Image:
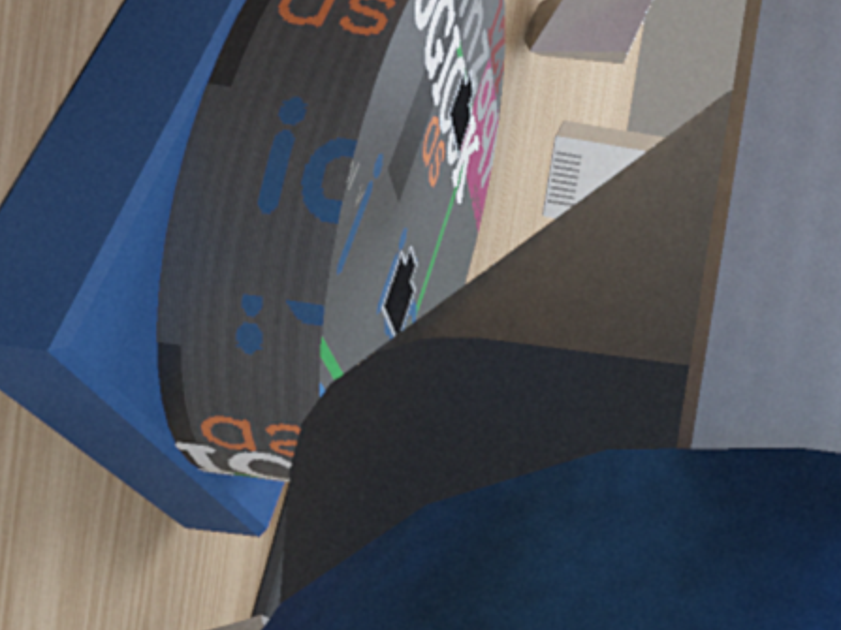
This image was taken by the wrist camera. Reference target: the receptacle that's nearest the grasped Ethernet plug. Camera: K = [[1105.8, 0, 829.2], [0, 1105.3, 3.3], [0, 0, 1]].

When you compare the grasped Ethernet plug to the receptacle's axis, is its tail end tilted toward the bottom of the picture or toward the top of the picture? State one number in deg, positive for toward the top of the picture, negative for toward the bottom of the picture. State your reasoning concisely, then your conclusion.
Tip at (552, 167)
10 mm back along its center line: (625, 179)
If it were straight, that would be at (625, 178)
The difference has a component of 1.4 px toward the bottom of the picture
At about 7.38 px/mm, that's 1.4 / 7.38 = 0.2 mm
Its tail end leans asin(0.2 / 10) = 1° that way, so its tip points toward the top of the picture
Answer: -1

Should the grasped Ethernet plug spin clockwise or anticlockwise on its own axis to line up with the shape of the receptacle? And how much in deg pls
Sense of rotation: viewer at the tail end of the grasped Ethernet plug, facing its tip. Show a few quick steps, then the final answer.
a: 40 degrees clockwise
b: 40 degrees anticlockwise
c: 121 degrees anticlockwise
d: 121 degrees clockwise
Across its tip, its midline runs from (546, 206) to (558, 127)
Matched to the receptacle, that would run from (552, 186) to (552, 146)
So it's rolled about 40° clockwise
Answer: b

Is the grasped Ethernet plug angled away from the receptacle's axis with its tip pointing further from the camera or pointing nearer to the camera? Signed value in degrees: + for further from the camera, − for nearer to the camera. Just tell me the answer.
-2

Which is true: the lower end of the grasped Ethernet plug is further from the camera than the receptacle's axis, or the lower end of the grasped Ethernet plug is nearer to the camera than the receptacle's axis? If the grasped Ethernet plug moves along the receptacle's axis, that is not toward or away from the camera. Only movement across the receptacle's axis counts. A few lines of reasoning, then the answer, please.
Tip at (552, 167), receptacle at (460, 115)
Gap along the axis ≈ 15.0 mm
Pushed straight in, it lands at (441, 150)
Its miss has a component of 11.4 px nearer to the camera
Scale that way ≈ 1.71 px/mm
Offset = 11.4 / 1.71 = 6.7 mm
Answer: nearer

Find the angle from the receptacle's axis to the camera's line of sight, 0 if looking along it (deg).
77

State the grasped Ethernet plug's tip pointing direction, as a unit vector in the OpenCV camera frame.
[-0.98, -0.18, -0.10]

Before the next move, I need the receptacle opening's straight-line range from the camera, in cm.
16.7 cm

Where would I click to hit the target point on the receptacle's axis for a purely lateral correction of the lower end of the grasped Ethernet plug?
(566, 130)

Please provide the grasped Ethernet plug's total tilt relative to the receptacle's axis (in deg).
2
